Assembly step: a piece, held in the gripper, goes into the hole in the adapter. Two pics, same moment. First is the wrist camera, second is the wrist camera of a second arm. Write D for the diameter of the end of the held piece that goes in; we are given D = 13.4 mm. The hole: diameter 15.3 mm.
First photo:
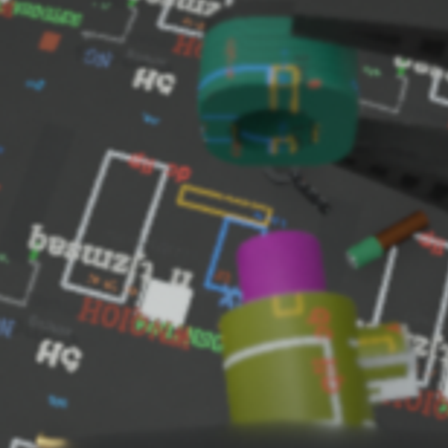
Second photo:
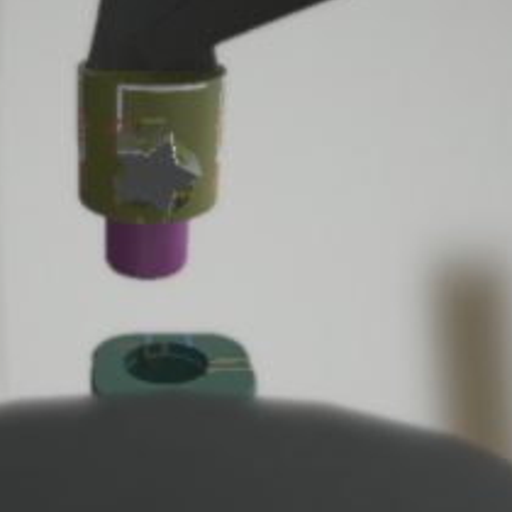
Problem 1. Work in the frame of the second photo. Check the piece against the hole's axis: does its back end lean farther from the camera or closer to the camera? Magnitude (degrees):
closer, 7.8°
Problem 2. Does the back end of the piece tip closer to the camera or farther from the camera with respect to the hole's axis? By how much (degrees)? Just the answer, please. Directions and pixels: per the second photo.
closer, 7.8°
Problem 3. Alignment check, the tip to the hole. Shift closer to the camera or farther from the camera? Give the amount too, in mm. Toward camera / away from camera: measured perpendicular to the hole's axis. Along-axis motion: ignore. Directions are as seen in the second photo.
farther, 1.0 mm
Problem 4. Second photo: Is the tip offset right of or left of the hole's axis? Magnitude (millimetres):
left, 3.6 mm
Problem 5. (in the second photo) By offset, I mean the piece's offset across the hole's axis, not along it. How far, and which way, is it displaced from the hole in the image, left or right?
3.6 mm left
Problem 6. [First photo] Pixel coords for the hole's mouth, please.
(274, 132)
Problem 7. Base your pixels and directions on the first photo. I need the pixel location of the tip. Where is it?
(277, 247)
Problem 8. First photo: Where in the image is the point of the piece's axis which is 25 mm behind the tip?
(299, 397)
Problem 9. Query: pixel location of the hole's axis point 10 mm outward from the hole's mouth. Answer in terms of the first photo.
(273, 185)
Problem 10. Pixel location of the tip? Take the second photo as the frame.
(146, 260)
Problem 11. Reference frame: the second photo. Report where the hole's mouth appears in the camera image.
(165, 362)
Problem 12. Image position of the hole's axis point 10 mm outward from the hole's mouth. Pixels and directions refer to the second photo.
(166, 310)
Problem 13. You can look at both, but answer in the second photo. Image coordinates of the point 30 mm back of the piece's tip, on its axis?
(151, 80)
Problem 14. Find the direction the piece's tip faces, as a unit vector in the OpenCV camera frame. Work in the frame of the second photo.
[-0.06, 0.82, 0.56]
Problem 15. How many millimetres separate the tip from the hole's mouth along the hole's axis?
19.4 mm
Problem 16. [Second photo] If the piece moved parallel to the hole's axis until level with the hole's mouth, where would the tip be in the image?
(145, 364)
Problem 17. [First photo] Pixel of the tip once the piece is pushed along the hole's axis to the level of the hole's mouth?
(279, 142)
